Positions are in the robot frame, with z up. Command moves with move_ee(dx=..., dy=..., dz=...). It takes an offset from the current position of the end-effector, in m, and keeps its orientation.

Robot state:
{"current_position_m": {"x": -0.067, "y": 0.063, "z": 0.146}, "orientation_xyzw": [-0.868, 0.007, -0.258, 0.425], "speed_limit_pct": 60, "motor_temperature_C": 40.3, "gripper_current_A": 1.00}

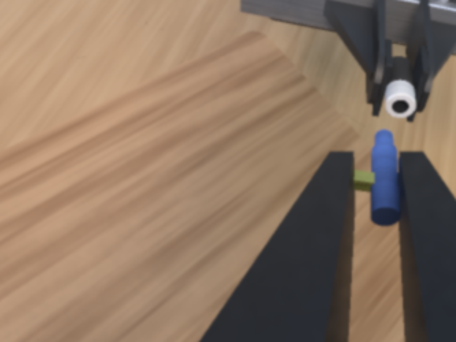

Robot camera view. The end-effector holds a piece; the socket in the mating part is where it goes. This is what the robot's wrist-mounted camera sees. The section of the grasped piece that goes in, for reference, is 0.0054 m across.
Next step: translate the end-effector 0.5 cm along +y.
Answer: move_ee(dx=0.000, dy=0.005, dz=0.000)
